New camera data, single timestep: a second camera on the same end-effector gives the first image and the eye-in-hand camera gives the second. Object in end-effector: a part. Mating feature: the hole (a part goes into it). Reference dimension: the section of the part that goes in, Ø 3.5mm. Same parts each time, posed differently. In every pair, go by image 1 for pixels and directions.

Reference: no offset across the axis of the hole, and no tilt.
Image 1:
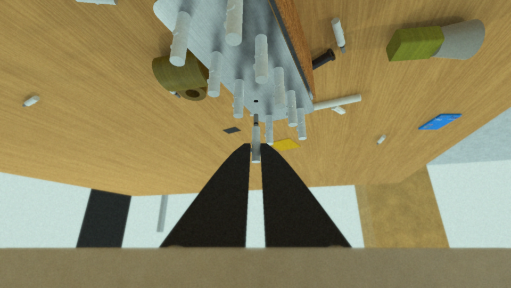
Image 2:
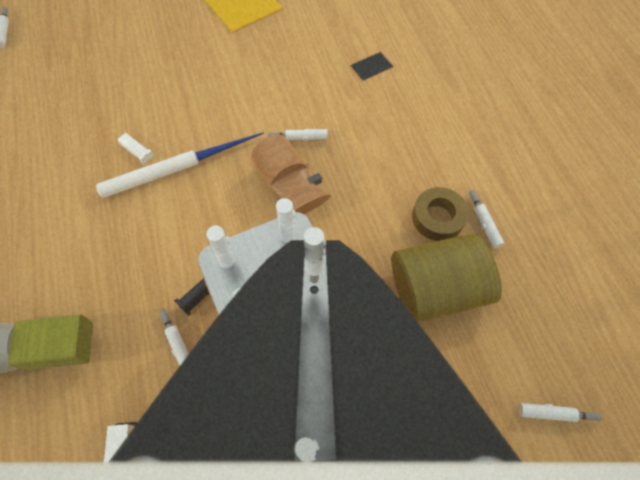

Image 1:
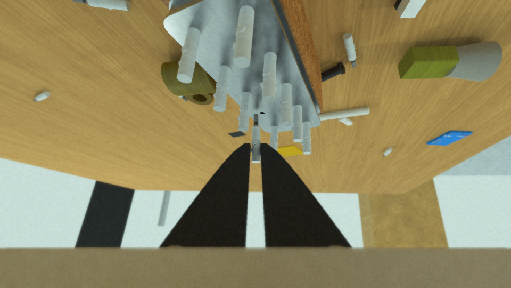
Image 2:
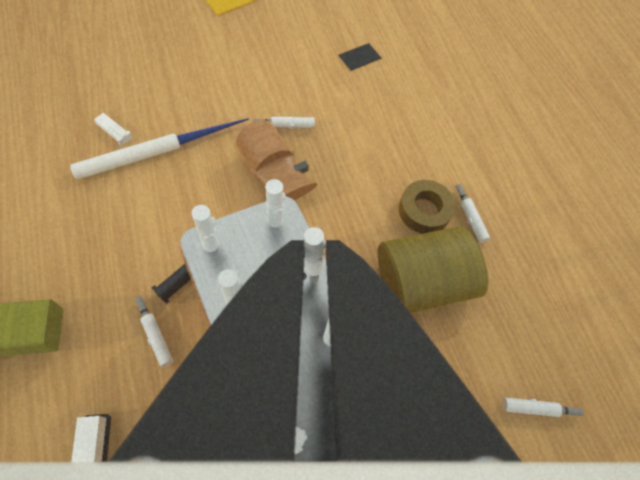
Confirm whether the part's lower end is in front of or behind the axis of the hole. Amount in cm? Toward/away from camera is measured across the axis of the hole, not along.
0.22 cm in front
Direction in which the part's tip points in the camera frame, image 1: [0.00, -0.93, 0.36]

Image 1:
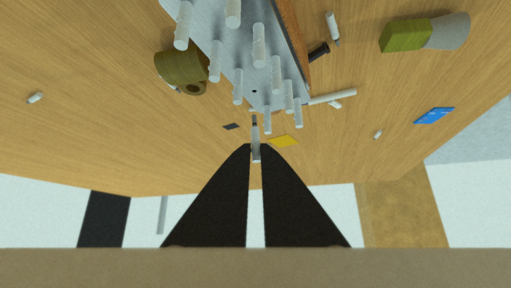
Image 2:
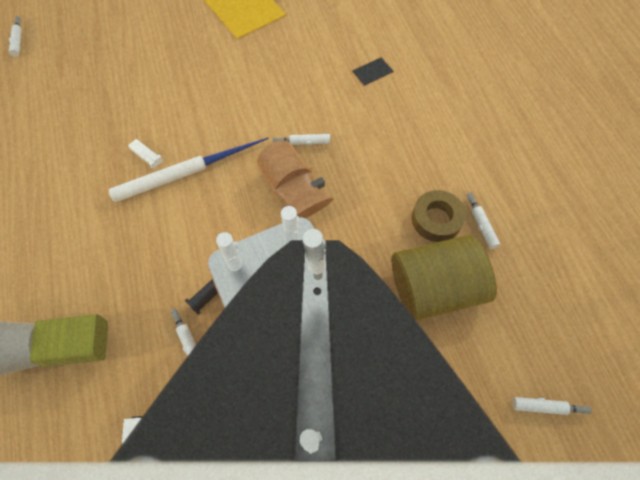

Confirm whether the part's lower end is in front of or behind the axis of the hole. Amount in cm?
0.20 cm in front
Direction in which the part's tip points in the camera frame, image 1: [-0.05, -0.91, 0.41]
